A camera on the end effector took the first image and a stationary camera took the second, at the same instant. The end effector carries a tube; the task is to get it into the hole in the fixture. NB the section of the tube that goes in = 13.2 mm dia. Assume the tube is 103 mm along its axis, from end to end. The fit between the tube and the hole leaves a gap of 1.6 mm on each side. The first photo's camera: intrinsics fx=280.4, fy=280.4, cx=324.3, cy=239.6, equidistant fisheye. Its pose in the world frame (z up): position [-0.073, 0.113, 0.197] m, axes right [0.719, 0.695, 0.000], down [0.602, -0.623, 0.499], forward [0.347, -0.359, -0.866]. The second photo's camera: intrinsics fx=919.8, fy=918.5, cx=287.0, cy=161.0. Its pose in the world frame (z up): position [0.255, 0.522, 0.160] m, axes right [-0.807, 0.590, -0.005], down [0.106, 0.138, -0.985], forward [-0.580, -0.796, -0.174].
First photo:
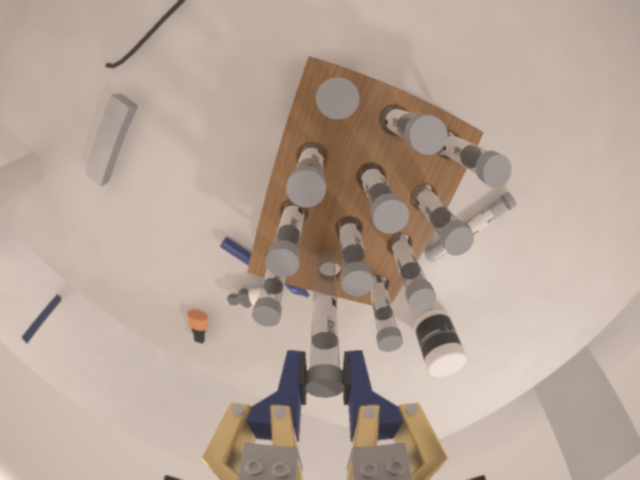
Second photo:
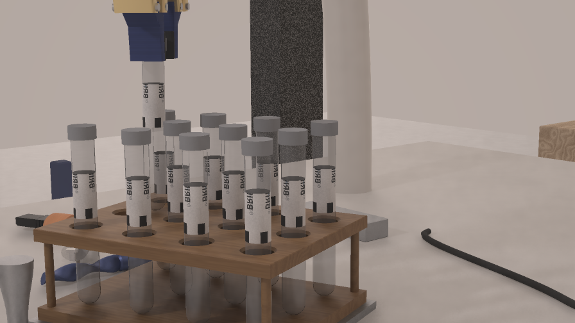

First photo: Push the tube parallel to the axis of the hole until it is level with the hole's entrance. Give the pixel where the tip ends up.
(324, 254)

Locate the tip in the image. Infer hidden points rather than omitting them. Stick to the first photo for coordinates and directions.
(324, 254)

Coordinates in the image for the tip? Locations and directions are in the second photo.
(155, 210)

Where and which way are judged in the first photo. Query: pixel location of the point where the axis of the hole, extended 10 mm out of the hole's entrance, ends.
(330, 281)

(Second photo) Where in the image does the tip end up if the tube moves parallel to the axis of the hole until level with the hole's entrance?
(155, 211)

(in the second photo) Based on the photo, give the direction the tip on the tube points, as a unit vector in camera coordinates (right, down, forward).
[-0.01, 0.98, 0.18]

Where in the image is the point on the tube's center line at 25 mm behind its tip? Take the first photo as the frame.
(324, 276)

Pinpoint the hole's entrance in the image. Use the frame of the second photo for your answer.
(127, 211)

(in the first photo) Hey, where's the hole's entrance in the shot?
(330, 272)

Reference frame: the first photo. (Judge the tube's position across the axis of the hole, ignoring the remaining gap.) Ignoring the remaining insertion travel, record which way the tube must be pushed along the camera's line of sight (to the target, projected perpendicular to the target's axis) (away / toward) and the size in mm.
Away, 16.0 mm

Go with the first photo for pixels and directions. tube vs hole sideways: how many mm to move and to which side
3.5 mm, right

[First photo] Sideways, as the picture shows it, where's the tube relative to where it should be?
Too far left
